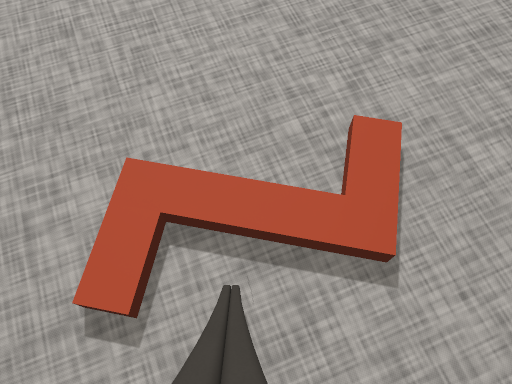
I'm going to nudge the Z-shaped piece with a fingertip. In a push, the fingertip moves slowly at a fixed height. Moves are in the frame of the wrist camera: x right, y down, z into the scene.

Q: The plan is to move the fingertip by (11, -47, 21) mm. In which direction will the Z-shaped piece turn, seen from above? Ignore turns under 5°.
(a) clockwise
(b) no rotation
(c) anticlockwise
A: b

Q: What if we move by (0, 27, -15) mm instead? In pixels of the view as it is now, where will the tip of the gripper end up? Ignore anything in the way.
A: (229, 382)
